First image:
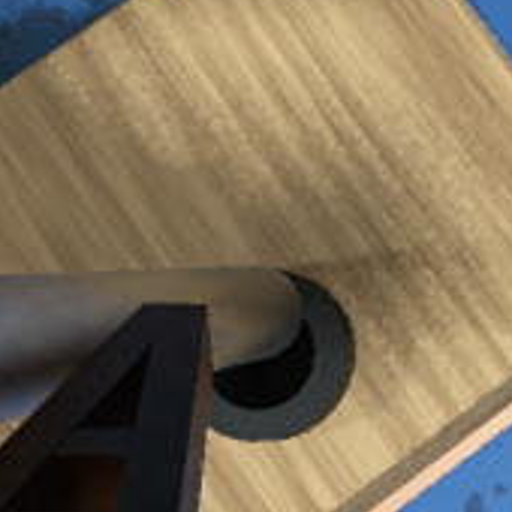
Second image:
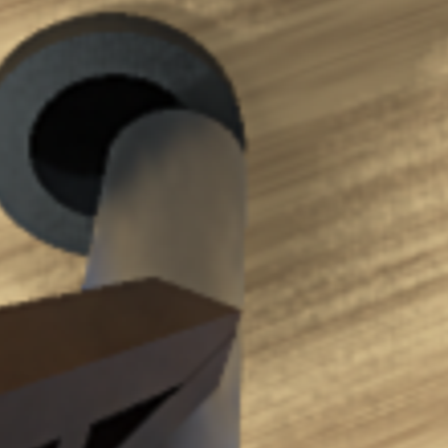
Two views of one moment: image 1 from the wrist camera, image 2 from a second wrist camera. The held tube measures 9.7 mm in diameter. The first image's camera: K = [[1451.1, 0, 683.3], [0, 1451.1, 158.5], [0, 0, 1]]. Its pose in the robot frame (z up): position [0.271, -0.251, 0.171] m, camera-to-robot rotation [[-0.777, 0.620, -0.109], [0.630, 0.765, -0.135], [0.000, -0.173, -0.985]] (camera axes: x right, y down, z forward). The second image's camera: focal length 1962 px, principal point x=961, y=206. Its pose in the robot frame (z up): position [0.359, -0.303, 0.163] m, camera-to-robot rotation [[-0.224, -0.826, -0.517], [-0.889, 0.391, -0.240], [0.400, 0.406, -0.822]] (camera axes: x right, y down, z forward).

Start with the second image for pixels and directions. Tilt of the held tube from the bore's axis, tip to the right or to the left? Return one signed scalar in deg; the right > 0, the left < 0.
5.7
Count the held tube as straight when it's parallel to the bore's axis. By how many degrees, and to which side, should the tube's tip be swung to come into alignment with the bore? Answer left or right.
5.7 degrees, left
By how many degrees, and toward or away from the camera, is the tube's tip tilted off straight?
3.0 degrees, away from the camera.
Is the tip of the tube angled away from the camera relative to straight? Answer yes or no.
yes
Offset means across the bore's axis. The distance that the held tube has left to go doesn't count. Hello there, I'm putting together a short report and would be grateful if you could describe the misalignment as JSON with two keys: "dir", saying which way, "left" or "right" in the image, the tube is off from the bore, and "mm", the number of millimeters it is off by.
{"dir": "right", "mm": 4}
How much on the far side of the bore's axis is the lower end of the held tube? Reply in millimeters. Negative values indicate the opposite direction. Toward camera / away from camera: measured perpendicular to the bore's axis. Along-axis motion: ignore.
2
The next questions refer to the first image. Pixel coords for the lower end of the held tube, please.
x=256, y=312
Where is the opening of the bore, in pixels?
x=259, y=354
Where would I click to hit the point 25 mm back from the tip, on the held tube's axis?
x=169, y=324
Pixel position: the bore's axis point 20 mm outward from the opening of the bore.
x=196, y=345
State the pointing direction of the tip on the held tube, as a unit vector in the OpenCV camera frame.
[0.01, 0.06, 1.00]
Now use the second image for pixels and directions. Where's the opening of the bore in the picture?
x=116, y=148
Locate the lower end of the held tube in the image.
x=177, y=171
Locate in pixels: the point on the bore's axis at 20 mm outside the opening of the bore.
x=130, y=264
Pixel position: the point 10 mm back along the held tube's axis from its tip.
x=172, y=222
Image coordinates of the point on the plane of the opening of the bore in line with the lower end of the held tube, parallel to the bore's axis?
x=175, y=161
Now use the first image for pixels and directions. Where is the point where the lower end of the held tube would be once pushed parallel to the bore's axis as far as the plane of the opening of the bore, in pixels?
x=261, y=313
